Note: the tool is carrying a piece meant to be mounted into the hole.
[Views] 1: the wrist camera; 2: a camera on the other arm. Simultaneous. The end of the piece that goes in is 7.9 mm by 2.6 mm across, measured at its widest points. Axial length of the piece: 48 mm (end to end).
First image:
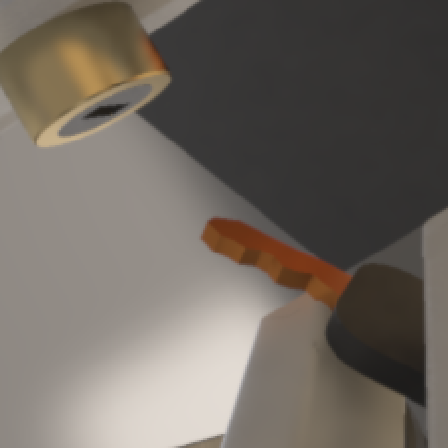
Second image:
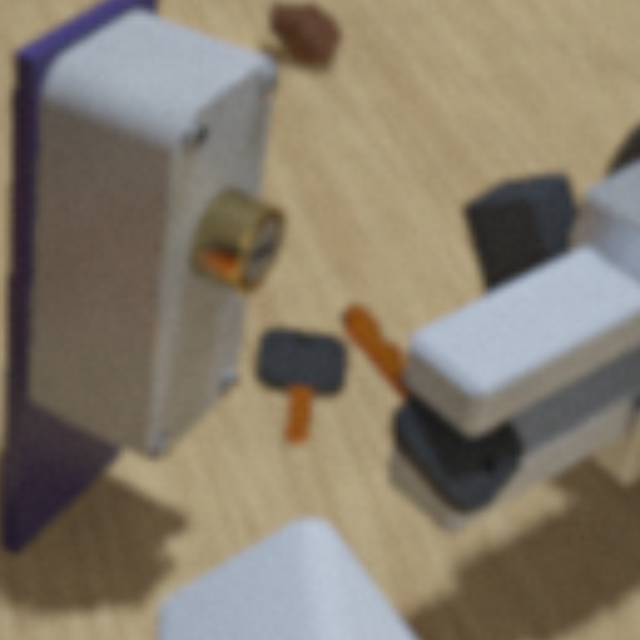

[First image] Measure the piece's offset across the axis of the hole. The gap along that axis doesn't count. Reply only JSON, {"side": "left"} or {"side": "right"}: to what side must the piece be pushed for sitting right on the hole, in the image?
{"side": "left"}
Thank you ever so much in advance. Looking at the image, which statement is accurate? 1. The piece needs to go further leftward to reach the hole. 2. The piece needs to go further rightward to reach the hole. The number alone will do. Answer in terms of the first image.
1
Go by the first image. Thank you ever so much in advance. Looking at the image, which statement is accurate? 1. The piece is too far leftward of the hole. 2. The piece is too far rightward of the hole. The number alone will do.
2
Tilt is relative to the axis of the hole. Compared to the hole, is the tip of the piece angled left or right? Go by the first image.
Left.
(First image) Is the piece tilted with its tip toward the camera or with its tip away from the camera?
It's tilted 15° with its tip away from the camera.
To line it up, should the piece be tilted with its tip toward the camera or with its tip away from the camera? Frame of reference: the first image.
Tilt it 15° with its tip toward the camera.
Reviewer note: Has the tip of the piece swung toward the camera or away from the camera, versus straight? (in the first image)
The tip has swung 15° away from the camera.
